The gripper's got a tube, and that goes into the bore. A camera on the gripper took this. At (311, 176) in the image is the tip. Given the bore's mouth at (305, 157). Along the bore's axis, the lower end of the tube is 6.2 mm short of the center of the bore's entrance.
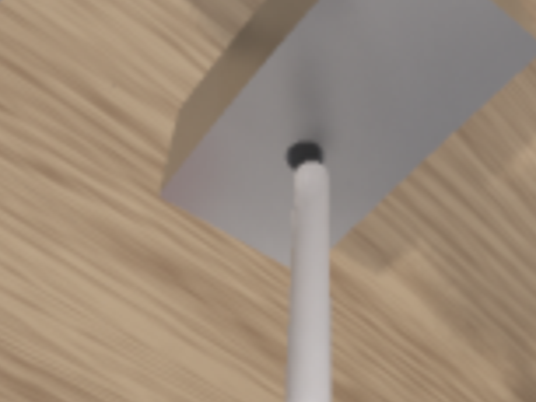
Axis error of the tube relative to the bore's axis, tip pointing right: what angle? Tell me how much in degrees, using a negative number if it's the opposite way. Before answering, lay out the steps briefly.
Tip at (311, 176)
50 mm back along its center line: (309, 341)
If it were straight, that would be at (313, 350)
The difference has a component of 4.6 px left
At about 6.24 px/mm, that's 4.6 / 6.24 = 0.7 mm
Its rear end leans asin(0.7 / 50) = 1° that way, so its tip points right
Final answer: 1

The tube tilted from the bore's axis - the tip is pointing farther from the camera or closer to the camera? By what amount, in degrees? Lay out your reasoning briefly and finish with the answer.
Tip at (311, 176)
50 mm back along its center line: (309, 341)
If it were straight, that would be at (313, 350)
The difference has a component of 9.3 px closer to the camera
At about 4.3 px/mm, that's 9.3 / 4.3 = 2.2 mm
Its rear end leans asin(2.2 / 50) = 3° that way, so its tip points farther from the camera
Final answer: farther, 3°

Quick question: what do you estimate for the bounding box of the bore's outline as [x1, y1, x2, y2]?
[285, 141, 324, 173]

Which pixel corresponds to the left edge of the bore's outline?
(285, 157)

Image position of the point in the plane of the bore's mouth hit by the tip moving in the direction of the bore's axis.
(311, 159)
